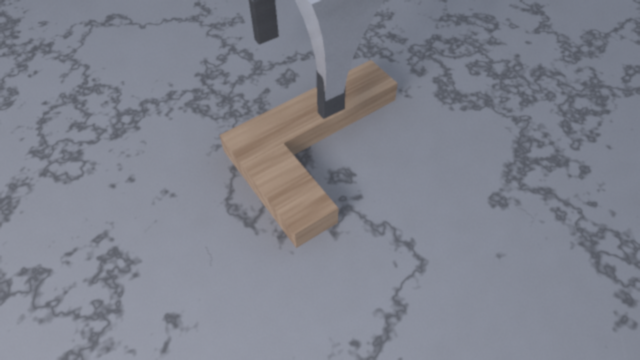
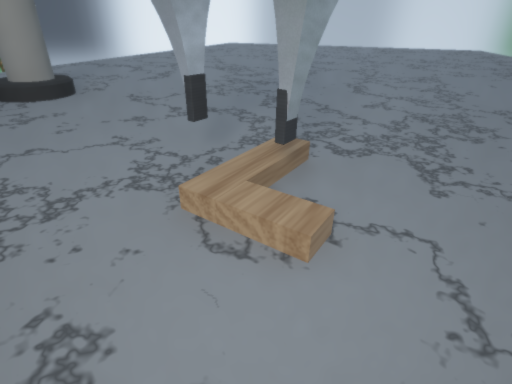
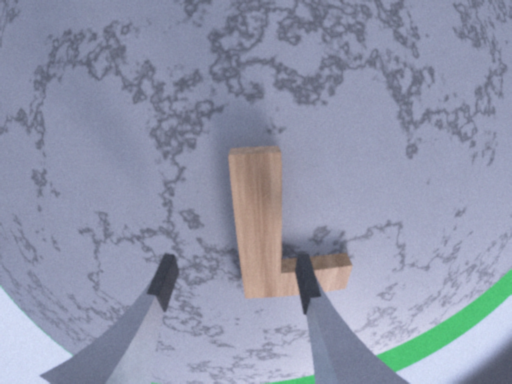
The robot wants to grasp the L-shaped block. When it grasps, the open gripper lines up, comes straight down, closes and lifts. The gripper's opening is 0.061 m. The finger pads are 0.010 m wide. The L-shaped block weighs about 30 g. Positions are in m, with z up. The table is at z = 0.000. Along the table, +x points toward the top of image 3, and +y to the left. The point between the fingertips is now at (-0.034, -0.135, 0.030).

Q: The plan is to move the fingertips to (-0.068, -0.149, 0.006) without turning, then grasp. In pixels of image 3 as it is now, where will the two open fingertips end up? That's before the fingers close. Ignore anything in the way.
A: (215, 275) and (304, 273)

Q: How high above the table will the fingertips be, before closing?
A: 0.006 m

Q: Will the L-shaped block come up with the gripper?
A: No

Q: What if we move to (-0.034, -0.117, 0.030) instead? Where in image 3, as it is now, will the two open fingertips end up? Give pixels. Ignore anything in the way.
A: (146, 260) and (259, 264)

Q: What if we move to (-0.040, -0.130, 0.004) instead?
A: (182, 241) and (279, 241)
